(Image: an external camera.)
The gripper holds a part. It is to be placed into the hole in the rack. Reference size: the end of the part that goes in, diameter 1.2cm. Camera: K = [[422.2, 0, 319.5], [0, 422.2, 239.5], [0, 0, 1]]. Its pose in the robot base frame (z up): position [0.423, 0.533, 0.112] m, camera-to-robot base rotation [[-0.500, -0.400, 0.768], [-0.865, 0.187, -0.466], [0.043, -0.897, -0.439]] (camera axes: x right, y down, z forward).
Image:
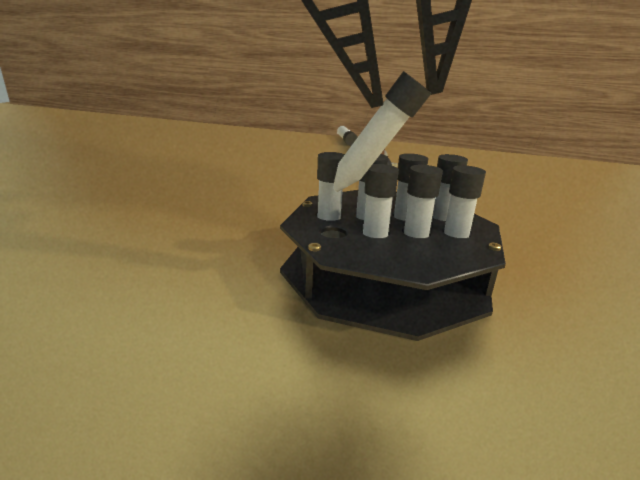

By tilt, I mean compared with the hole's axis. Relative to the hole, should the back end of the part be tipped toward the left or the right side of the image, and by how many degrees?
Toward the left side, 32.1 degrees

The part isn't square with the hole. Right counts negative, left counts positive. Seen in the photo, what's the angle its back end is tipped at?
-32.1°

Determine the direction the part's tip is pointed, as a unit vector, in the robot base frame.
[0.33, 0.42, -0.85]

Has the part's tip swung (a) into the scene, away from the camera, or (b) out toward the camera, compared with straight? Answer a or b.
a

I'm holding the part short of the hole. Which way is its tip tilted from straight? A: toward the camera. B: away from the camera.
B

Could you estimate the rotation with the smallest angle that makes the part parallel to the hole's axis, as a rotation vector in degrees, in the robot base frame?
[-25, 20, 0]

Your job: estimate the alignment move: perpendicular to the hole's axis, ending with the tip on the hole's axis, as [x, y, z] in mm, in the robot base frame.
[0.4, -0.8, 0.0]
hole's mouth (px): (333, 231)
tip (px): (335, 189)
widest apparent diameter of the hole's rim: 27 px
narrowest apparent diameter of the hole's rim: 11 px
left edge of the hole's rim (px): (320, 230)
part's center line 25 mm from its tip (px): (369, 145)
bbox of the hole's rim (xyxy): [320, 226, 347, 237]
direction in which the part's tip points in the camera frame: [-0.56, 0.71, 0.43]
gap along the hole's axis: 21 mm
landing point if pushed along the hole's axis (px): (332, 232)
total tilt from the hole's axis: 32.2°
